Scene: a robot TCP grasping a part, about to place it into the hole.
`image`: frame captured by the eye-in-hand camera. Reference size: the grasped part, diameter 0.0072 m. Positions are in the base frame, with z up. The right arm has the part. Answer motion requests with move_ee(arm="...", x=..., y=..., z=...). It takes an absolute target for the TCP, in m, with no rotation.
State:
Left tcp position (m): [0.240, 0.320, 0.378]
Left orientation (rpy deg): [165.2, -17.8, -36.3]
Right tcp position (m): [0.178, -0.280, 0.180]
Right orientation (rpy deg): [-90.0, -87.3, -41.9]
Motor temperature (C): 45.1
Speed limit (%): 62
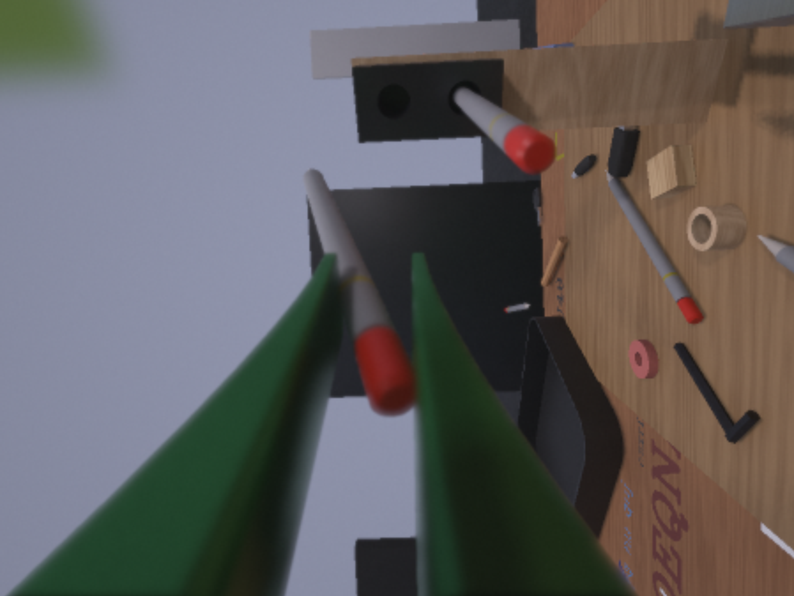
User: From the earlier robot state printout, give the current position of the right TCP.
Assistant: [0.178, -0.280, 0.180]

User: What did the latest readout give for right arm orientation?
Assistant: [-90.0, -87.3, -41.9]

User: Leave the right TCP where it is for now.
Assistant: move_ee(arm="right", x=0.178, y=-0.280, z=0.180)
